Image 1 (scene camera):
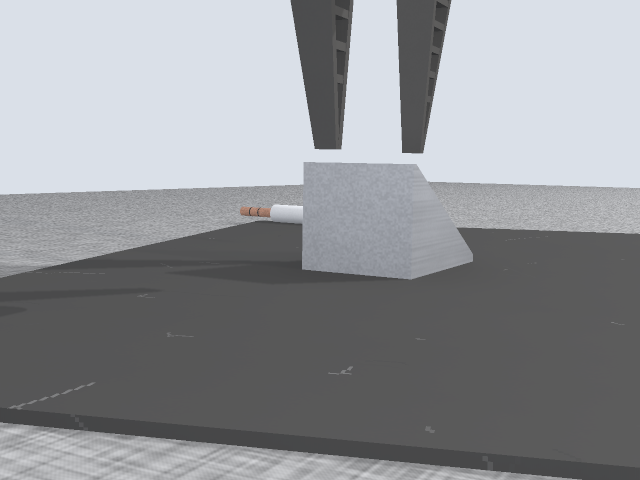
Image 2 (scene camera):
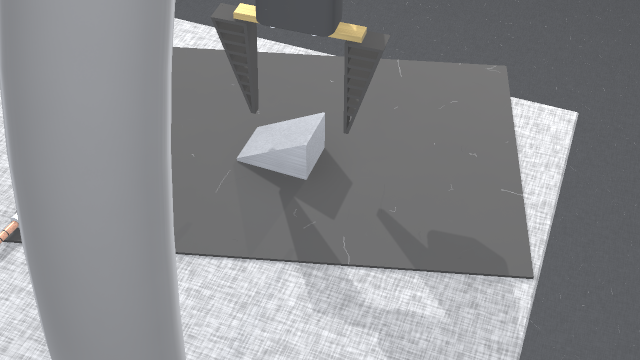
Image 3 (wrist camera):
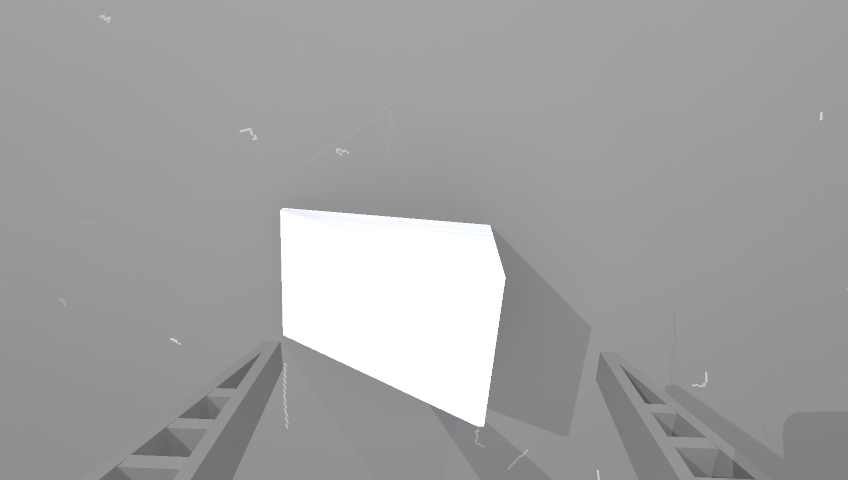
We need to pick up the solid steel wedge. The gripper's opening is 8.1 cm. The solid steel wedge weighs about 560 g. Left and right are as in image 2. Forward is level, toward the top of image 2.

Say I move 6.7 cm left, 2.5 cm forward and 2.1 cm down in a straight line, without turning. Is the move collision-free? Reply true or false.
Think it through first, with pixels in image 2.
Path of the gripper's tip: (300, 120) to (228, 119)
Height above the table: 4.6 cm to 2.6 cm
After 2.7 cm, a finger hits the solid steel wedge at (318, 124).
Answer: false
